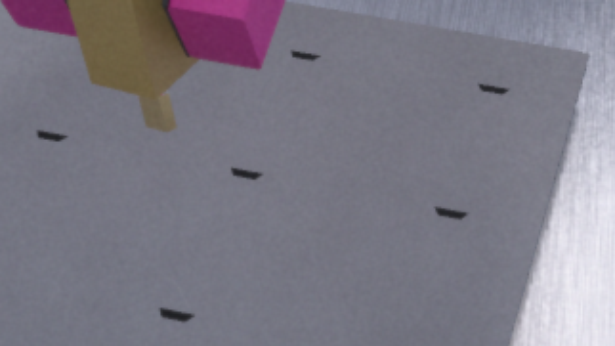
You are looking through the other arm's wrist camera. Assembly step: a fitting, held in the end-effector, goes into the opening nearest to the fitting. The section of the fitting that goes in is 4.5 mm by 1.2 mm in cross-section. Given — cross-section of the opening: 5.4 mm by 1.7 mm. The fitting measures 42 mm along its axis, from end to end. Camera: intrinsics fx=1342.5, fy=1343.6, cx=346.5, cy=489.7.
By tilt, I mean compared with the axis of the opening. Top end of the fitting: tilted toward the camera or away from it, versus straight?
Away
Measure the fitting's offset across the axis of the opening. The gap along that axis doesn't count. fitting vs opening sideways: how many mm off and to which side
0.9 mm, right
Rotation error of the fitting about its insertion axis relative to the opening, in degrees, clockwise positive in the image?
+14.7
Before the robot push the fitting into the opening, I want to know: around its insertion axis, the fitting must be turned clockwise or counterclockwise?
Counterclockwise
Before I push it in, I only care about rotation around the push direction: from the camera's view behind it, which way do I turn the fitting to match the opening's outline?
Counterclockwise
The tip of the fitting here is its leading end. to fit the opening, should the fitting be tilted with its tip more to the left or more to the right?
left
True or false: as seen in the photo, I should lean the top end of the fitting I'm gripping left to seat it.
False
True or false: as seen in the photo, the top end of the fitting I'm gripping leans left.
True
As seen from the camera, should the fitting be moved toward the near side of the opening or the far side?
near
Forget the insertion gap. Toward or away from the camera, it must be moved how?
Toward the camera
